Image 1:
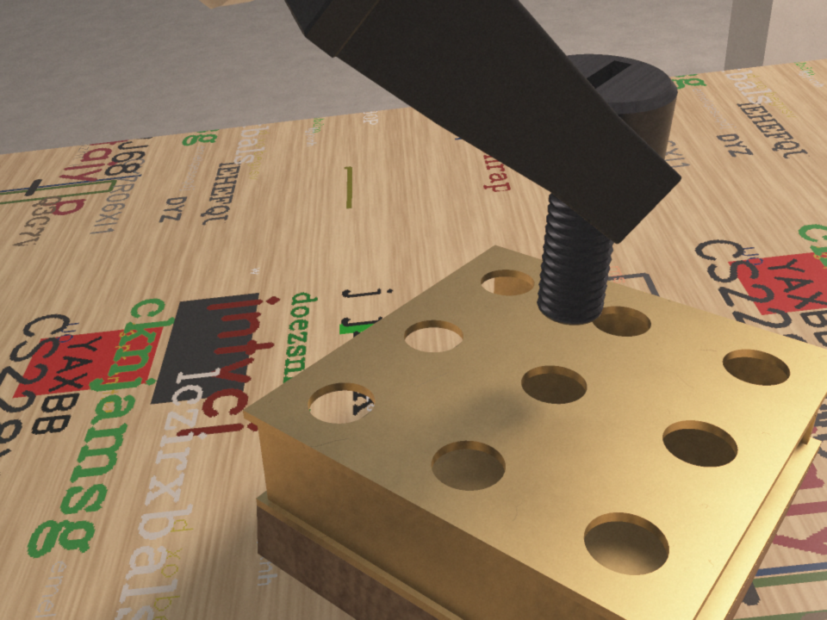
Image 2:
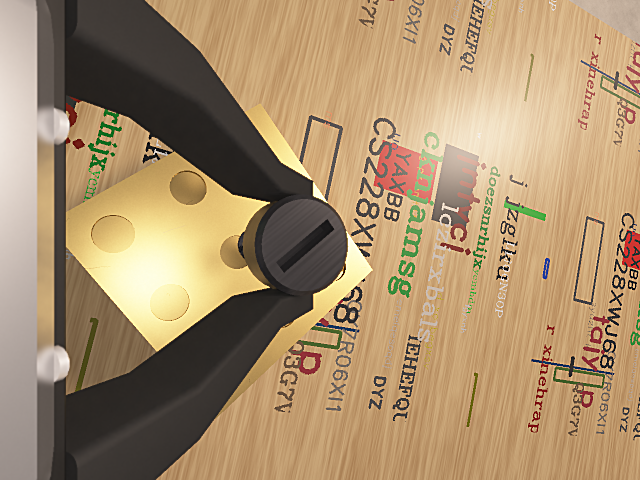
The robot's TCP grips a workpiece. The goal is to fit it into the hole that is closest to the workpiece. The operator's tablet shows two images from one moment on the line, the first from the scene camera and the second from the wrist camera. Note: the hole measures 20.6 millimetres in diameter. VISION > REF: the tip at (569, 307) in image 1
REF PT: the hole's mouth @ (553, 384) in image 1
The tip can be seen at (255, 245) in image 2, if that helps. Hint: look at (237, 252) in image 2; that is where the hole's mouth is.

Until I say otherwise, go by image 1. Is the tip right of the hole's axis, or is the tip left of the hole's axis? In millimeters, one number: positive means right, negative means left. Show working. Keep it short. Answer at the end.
Tip at (569, 307), hole at (553, 384)
Gap along the axis ≈ 26.2 mm
Pushed straight in, it lands at (562, 378)
Its miss has a component of 8.2 px right
Scale that way ≈ 3.21 px/mm
Offset = 8.2 / 3.21 = 2.6 mm
Answer: 2.6
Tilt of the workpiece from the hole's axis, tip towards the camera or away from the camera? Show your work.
If it were straight, the workpiece would be seen about 60° from end-on
It's seen about 55° from end-on
Its tail end leans 60 - 55 = 5° towards the camera, so its tip points away from the camera
Answer: Away
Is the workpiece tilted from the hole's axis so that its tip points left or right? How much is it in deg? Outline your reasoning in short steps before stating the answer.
Tip at (569, 307)
50 mm back along its center line: (590, 155)
If it were straight, that would be at (584, 148)
The difference has a component of 6.3 px right
At about 3.79 px/mm, that's 6.3 / 3.79 = 1.7 mm
Its tail end leans asin(1.7 / 50) = 2° that way, so its tip points left
Answer: Left, 2°
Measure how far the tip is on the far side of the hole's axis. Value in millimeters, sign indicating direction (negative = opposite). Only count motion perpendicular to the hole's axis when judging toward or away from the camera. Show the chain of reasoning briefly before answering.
Image 1: tip at (569, 307), hole at (553, 384)
Image 2: tip at (255, 245), hole at (237, 252)
Let g be the gap along the axis, d the offset away from image 1's camera, and s the offset to the right in image 1
s ≈ 2.6 mm
In image 1 it looks 23.4 mm out along the axis: 0.81 g + 0.58 d = 23.4
In image 2 it looks -0.9 mm across the axis (down is positive): -0.72 d + 0.69 s = -0.9
Solving: g = 26.2 mm, d = 3.7 mm
Answer: 3.7
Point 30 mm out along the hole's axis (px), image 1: (561, 301)
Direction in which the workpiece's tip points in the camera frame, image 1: [0.00, 0.81, 0.59]
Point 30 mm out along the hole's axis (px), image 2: (249, 248)
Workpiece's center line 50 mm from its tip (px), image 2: (286, 245)
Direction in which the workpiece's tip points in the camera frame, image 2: [-0.42, 0.00, 0.91]
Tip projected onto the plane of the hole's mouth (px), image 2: (243, 248)
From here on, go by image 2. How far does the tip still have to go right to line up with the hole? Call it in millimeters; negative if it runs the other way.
-3.9
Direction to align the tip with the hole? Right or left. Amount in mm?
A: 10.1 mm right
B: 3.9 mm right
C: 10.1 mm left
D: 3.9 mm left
D
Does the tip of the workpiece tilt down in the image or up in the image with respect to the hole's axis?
Up
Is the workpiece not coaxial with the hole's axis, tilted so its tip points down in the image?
No
